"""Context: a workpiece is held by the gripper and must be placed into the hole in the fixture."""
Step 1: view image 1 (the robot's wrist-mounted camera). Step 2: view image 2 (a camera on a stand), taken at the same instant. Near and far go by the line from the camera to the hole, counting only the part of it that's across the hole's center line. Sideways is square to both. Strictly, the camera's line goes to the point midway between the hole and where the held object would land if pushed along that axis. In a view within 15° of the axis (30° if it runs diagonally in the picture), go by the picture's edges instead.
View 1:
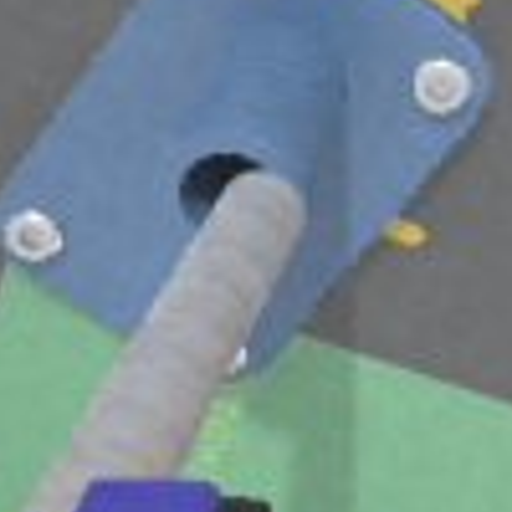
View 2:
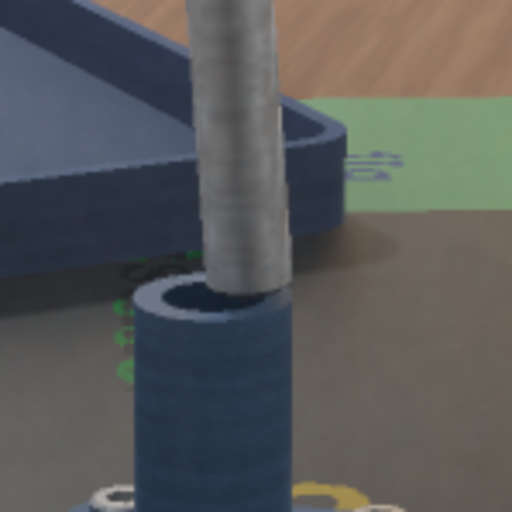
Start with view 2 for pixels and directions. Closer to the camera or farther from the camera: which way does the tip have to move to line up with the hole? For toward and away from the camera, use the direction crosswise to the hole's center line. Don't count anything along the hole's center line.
Closer
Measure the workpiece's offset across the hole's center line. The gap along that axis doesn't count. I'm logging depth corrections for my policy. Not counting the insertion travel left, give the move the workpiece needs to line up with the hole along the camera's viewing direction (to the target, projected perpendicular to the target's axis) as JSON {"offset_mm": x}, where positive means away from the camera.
{"offset_mm": -1.0}
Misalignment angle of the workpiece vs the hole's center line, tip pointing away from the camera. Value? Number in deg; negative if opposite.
2
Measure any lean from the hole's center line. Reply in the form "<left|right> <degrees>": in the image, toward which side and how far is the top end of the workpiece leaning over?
left 4
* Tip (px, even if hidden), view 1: [266, 204]
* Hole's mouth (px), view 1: [230, 197]
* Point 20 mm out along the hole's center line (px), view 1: [172, 323]
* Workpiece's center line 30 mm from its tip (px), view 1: [149, 411]
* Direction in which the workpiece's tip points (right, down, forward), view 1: [0.09, -0.42, 0.90]
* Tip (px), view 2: [250, 288]
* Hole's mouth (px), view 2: [213, 296]
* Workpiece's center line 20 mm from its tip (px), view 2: [234, 65]
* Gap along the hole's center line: 0.4 mm
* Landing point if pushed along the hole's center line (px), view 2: [250, 292]
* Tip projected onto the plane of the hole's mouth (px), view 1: [267, 202]
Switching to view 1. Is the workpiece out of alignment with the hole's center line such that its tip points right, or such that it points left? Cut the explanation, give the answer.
Right
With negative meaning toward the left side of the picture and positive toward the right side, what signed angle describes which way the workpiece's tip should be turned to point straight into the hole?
-4°
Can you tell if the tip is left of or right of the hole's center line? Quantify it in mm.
Right, 3.1 mm
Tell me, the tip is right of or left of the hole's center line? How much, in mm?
Right, 3.1 mm
